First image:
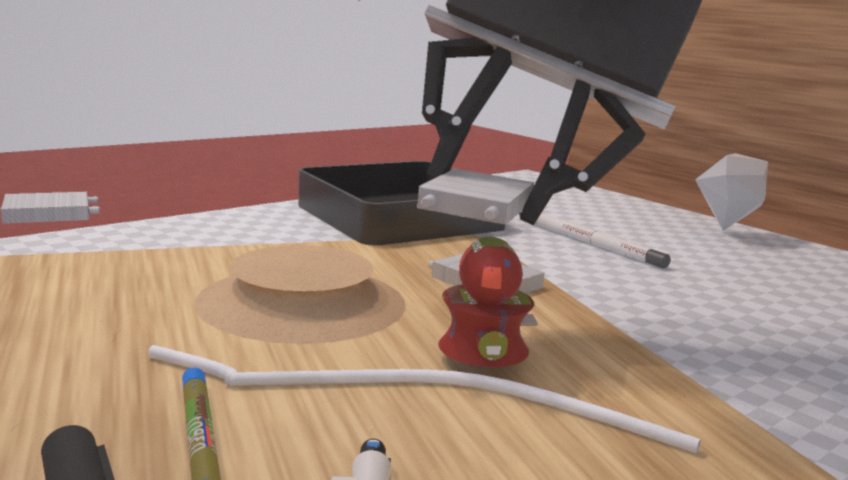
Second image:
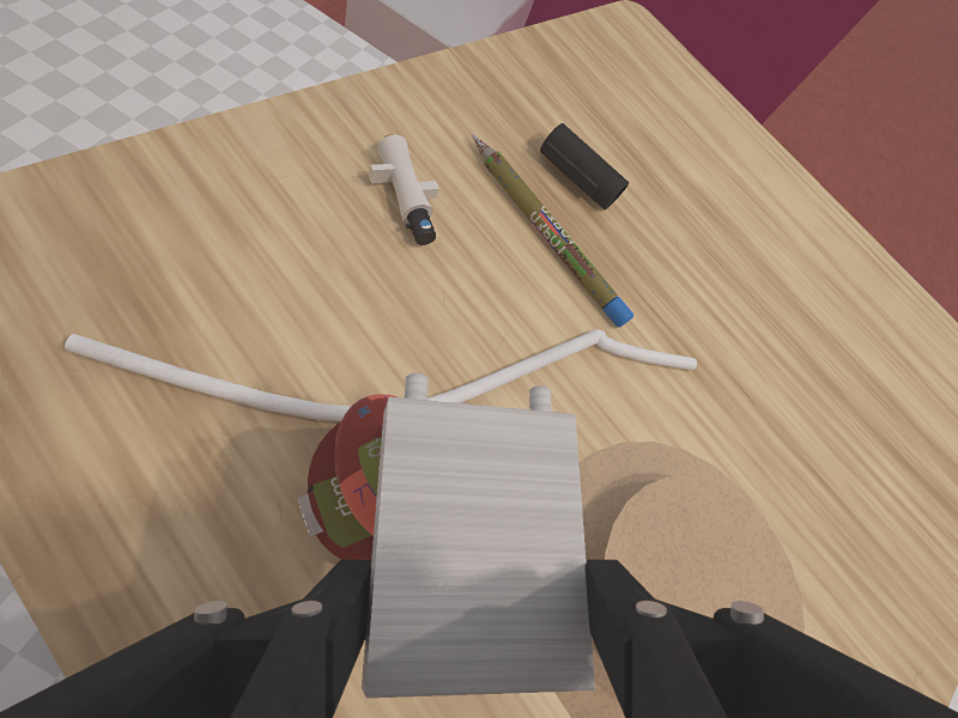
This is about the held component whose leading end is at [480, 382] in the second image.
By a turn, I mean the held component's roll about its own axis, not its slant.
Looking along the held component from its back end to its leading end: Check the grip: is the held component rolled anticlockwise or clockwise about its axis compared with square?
Clockwise
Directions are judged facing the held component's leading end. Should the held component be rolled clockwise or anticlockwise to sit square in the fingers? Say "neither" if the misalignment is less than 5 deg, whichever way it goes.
Clockwise
